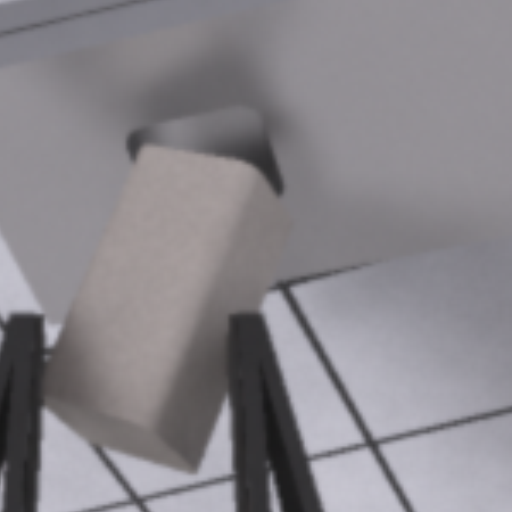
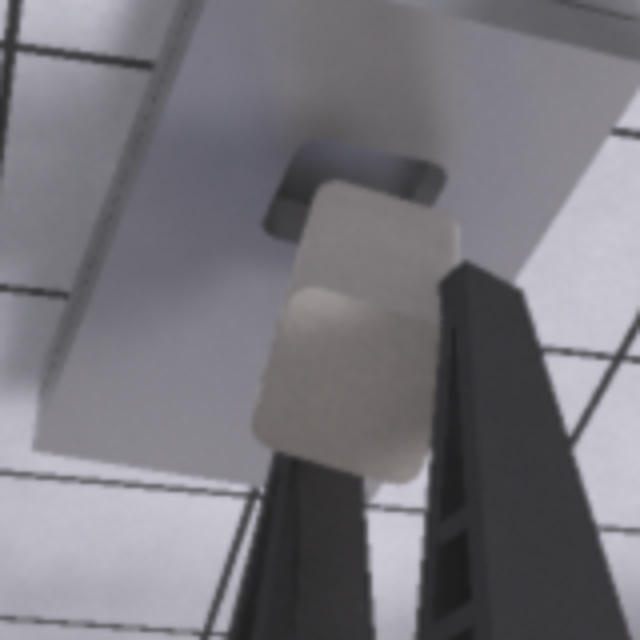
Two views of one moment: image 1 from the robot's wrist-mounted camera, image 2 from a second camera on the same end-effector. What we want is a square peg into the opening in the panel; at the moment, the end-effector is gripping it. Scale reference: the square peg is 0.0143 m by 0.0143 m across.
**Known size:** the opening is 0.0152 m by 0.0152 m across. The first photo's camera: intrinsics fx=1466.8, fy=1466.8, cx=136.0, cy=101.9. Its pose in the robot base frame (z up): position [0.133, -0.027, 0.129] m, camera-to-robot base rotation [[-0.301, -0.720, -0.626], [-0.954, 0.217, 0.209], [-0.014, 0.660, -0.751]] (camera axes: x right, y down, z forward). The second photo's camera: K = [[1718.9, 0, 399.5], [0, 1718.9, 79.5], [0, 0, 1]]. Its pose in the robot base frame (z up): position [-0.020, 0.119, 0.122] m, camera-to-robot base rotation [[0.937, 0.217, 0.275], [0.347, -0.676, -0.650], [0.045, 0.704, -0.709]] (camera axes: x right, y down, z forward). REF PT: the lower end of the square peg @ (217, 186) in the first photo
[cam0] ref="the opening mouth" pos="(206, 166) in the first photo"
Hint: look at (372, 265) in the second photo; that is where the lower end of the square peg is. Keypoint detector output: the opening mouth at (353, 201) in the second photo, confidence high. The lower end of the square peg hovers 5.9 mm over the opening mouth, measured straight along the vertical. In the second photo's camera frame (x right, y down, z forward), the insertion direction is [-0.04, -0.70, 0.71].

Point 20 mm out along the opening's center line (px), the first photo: (210, 304)
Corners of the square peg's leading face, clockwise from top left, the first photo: (134, 142), (254, 162), (299, 229), (185, 207)
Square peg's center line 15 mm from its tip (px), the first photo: (165, 312)
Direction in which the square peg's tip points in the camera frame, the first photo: [0.38, -0.84, 0.39]
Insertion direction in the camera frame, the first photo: [0.01, -0.66, 0.75]
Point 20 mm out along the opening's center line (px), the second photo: (359, 371)
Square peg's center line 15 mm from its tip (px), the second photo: (364, 324)
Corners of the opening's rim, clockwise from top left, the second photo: (303, 134), (455, 167), (400, 264), (255, 235)
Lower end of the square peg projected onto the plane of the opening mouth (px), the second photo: (370, 218)
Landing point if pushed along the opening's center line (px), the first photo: (216, 148)

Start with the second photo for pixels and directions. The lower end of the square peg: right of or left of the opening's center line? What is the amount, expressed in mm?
1.5 mm right

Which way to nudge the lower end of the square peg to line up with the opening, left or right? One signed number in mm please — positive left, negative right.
1.5

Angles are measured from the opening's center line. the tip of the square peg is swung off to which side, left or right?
right

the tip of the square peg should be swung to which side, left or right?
left

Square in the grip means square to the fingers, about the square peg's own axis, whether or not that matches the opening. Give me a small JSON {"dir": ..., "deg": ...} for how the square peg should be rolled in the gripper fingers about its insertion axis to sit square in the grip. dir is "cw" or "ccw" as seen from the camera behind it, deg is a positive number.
{"dir": "cw", "deg": 25}

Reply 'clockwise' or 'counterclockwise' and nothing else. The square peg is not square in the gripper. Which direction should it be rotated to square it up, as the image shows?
clockwise

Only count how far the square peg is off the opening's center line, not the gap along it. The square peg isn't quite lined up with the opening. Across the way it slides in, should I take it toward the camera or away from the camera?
toward

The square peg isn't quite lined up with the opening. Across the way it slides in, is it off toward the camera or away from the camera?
away

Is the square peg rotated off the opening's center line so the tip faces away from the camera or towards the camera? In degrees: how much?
31° away

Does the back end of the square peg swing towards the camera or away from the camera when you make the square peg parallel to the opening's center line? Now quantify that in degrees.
31° away

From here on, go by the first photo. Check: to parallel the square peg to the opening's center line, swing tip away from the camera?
Yes

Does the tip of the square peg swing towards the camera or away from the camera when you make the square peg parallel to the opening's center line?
Away

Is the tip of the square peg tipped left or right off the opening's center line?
Right

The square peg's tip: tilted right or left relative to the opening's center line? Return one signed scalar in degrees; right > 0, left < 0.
23
